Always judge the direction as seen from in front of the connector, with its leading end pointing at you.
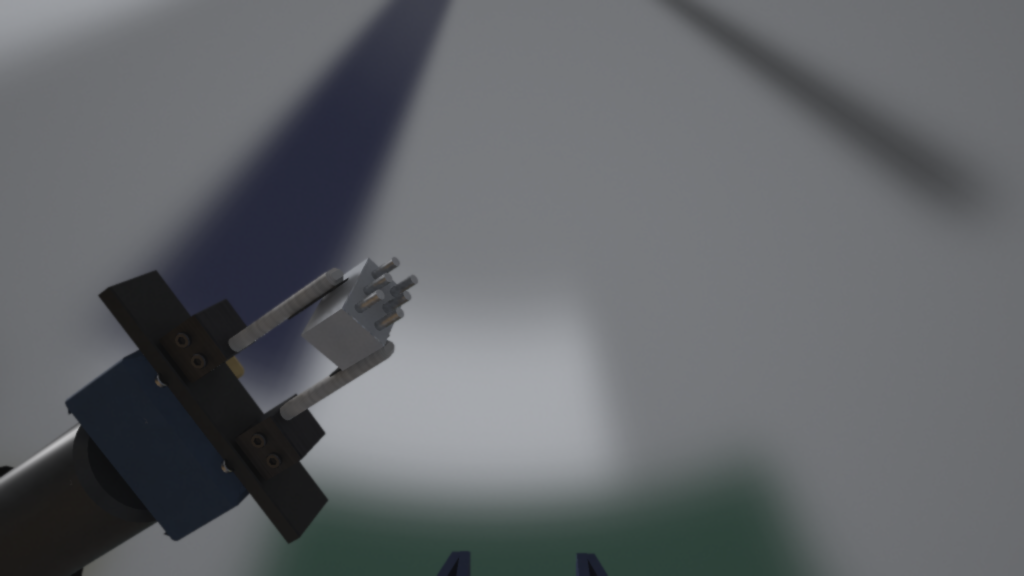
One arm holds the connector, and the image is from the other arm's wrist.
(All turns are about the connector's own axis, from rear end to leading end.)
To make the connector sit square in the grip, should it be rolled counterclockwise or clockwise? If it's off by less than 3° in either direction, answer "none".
clockwise
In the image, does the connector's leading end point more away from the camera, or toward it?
toward
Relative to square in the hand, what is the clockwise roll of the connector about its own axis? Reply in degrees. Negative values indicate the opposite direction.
-19
